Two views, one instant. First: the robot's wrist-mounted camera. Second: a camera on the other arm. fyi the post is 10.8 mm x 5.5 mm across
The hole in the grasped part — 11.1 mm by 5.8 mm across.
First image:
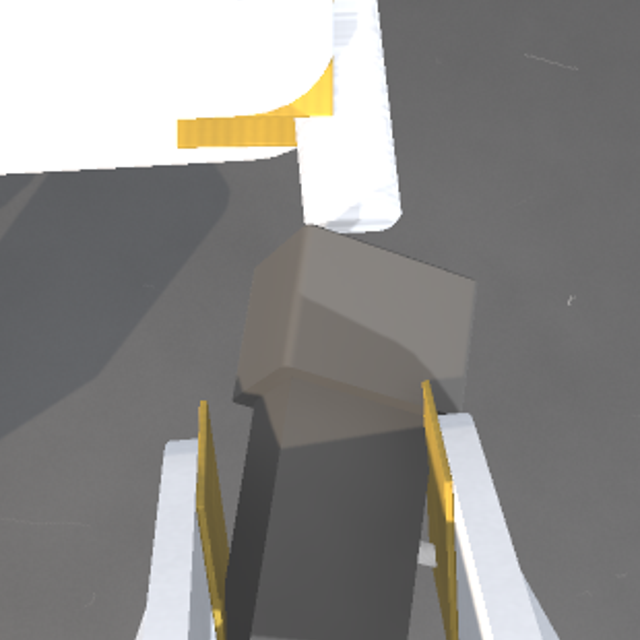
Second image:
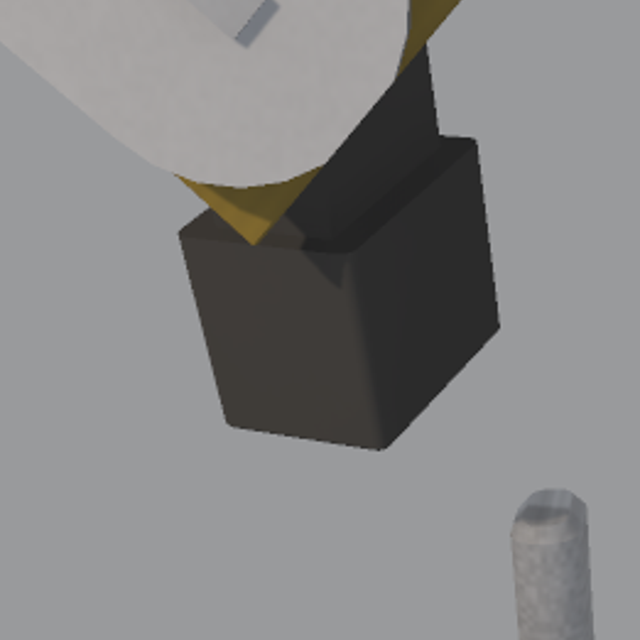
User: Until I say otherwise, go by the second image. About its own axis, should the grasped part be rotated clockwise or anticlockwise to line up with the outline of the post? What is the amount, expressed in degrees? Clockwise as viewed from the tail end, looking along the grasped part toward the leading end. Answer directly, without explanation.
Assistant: anticlockwise, 20.8 deg

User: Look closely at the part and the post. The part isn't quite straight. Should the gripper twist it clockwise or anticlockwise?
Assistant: anticlockwise

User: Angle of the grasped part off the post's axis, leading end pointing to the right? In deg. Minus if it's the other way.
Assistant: 2.9

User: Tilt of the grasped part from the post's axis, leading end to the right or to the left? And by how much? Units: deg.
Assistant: right, 2.9 deg

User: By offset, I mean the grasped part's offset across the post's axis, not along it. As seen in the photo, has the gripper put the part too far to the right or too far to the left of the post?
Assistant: It has put it too far to the left.

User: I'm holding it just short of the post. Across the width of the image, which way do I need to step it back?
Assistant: To the right.

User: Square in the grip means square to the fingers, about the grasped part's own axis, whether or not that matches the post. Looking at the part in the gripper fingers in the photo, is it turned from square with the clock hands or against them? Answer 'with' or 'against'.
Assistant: with

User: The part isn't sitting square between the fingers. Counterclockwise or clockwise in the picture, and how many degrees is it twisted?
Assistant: Clockwise, 26.6°

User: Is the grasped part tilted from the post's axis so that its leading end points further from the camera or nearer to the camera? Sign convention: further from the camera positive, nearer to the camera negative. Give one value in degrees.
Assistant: 13.3
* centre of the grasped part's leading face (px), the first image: [364, 274]
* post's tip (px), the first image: [353, 226]
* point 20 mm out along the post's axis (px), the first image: [372, 398]
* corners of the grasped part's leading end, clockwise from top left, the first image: [251, 268], [307, 220], [482, 280], [415, 321]
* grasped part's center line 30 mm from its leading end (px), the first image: [321, 565]
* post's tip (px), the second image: [548, 507]
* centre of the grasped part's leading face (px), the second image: [367, 376]
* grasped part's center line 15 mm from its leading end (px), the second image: [330, 177]
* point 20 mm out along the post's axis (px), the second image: [530, 238]
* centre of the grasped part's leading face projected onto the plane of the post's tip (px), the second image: [383, 517]
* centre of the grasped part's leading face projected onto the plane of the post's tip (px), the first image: [354, 173]
